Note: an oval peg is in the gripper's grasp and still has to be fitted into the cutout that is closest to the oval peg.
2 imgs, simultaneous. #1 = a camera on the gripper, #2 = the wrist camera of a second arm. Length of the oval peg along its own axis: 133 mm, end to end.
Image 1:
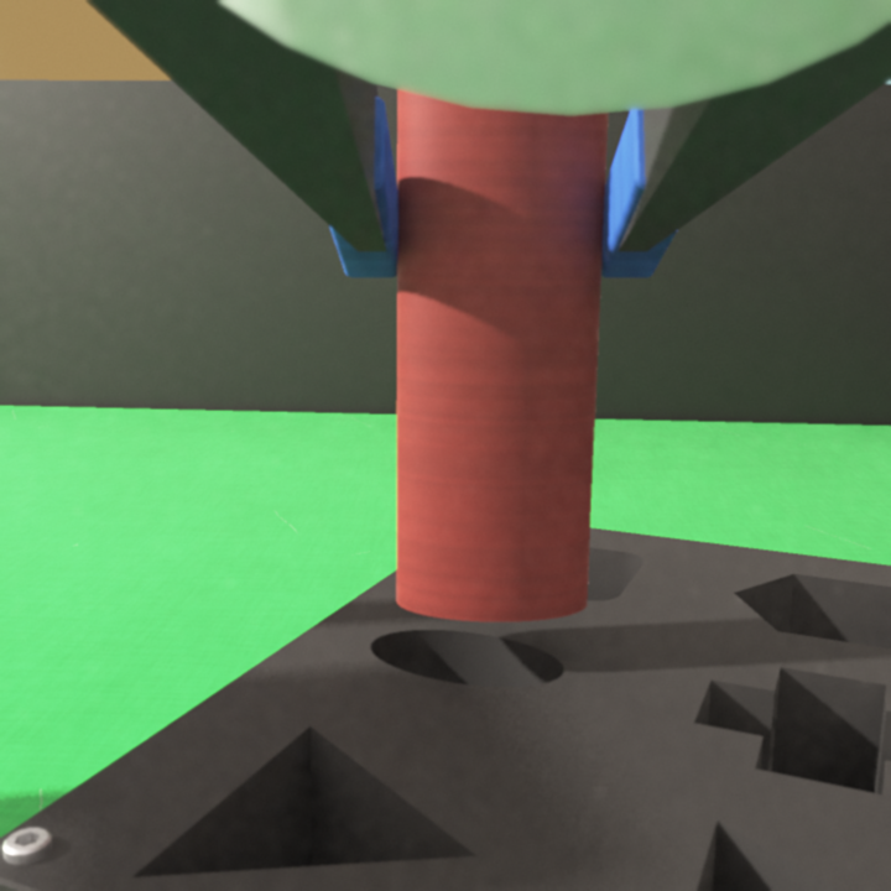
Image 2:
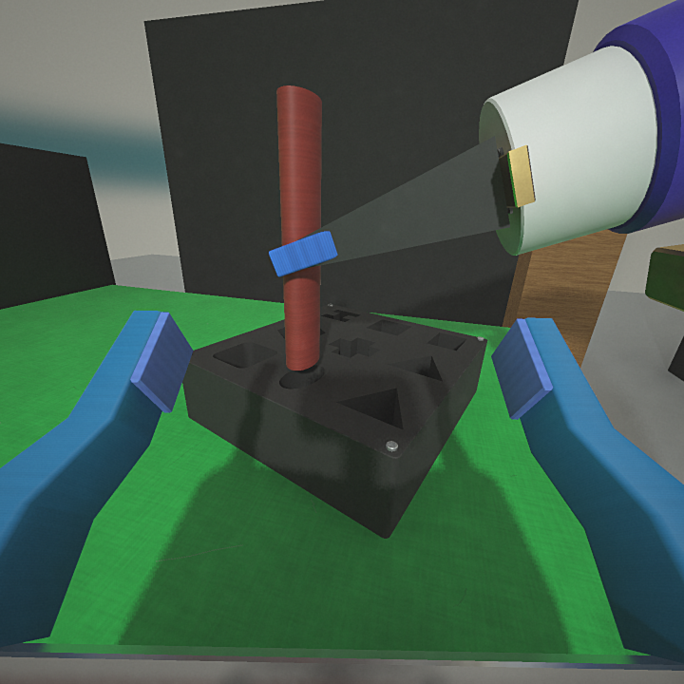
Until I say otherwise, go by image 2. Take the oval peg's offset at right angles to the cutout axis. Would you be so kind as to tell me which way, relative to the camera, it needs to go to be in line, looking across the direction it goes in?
Toward the camera

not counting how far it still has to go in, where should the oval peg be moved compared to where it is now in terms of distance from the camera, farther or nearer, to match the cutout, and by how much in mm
nearer, 5 mm

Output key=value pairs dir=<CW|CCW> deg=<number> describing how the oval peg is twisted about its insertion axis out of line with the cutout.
dir=CCW deg=22

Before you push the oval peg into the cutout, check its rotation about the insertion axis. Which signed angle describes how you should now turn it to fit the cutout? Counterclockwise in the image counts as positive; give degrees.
-22°

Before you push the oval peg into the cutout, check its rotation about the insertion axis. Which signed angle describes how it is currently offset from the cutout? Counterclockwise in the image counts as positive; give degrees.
+22°
